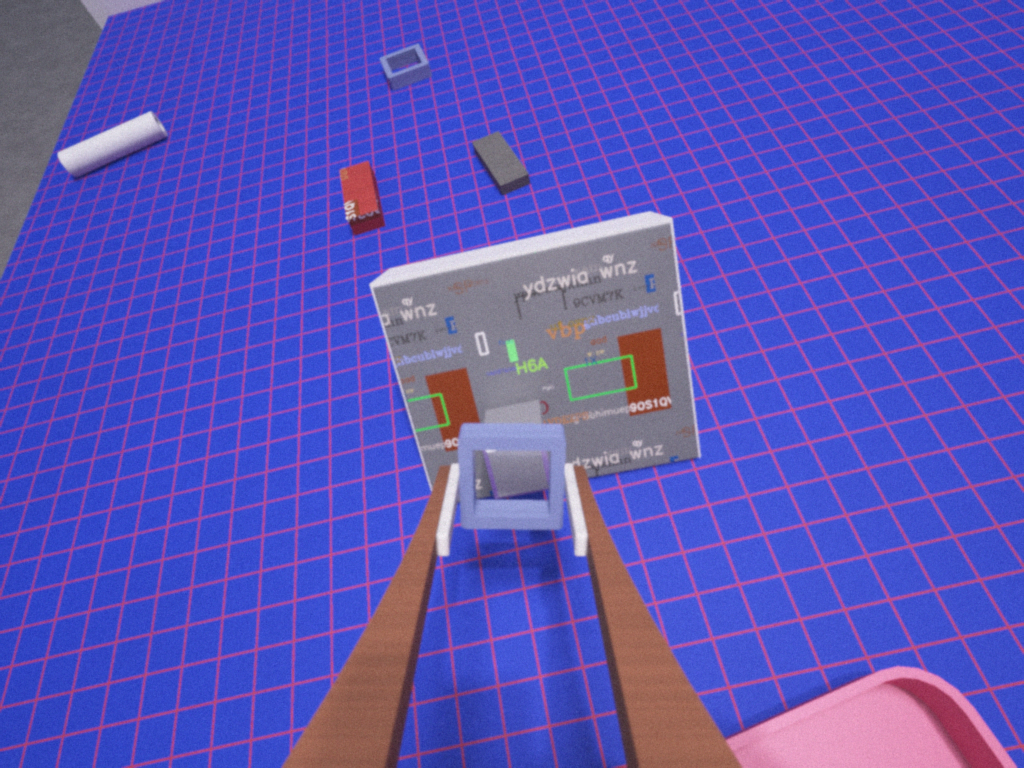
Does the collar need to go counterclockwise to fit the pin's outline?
Yes
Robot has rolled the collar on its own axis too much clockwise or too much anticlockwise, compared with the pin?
clockwise
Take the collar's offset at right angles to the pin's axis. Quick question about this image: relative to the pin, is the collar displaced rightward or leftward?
It's displaced leftward.
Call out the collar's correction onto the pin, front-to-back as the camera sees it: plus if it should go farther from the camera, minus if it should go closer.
+9 mm
